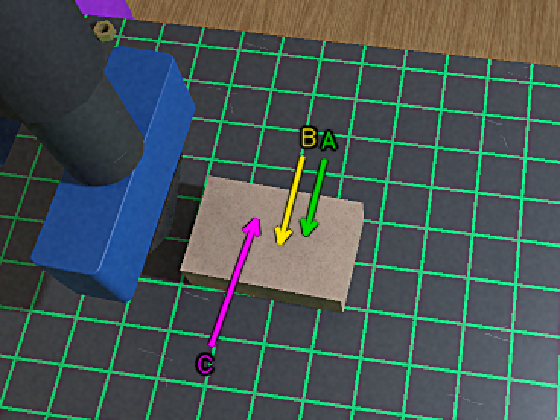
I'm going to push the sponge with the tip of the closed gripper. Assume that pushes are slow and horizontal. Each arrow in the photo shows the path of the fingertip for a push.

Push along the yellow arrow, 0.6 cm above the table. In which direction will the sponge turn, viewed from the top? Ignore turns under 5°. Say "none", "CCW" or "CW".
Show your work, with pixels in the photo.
The push goes from (302, 157) to (280, 241).
In the photo, it goes mostly down.
The center of mass is at (276, 244). Projected to the push's height, it's at (277, 248).
The push's line passes through the center of mass.
Pushing down, through the center of mass, slides it with almost no turn.
Answer: none
